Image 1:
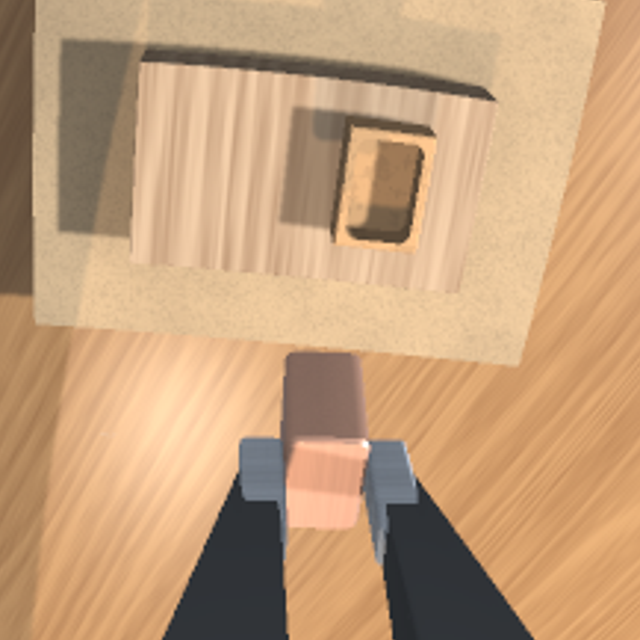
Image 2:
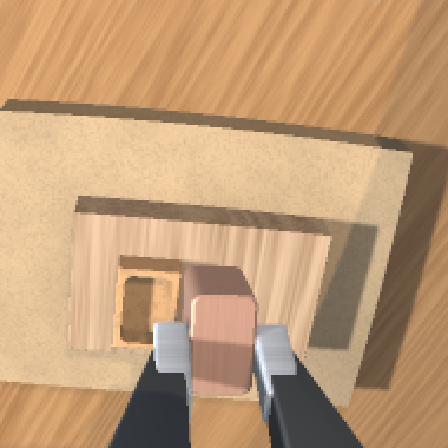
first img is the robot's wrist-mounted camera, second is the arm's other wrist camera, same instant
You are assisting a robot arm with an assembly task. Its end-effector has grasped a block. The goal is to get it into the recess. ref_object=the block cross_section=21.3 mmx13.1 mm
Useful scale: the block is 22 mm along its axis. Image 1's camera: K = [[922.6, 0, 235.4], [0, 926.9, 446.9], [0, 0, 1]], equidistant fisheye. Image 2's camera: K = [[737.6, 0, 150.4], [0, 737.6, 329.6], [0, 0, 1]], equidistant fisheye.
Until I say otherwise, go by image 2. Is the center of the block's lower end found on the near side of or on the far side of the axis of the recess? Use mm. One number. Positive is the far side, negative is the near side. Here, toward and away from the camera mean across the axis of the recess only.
-22.5
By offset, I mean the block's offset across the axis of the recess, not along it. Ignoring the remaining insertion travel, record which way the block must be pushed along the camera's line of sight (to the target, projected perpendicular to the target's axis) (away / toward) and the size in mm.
Away, 22.5 mm
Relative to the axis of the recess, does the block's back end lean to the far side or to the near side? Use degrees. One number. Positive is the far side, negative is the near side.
-10
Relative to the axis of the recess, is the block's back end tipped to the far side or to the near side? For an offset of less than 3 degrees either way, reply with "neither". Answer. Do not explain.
near side
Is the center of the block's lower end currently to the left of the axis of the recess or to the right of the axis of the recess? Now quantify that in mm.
right, 16.7 mm
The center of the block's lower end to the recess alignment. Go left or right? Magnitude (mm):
left, 16.7 mm
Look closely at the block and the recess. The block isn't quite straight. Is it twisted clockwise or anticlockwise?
anticlockwise
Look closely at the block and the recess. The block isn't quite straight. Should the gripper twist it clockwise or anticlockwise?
clockwise
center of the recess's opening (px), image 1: (384, 192)
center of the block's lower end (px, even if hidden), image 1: (319, 396)
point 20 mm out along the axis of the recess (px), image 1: (398, 228)
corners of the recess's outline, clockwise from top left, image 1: (359, 137), (426, 145), (408, 245), (343, 238)
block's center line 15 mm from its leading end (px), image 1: (322, 457)
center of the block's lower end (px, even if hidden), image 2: (212, 311)
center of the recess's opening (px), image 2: (146, 311)
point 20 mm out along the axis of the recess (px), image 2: (145, 348)
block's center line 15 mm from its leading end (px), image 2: (219, 335)
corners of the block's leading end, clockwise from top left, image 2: (187, 267), (240, 268), (235, 352), (184, 352)
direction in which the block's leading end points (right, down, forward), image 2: [-0.02, -0.35, 0.93]
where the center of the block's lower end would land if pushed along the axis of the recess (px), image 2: (201, 237)
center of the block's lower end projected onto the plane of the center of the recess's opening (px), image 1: (306, 293)
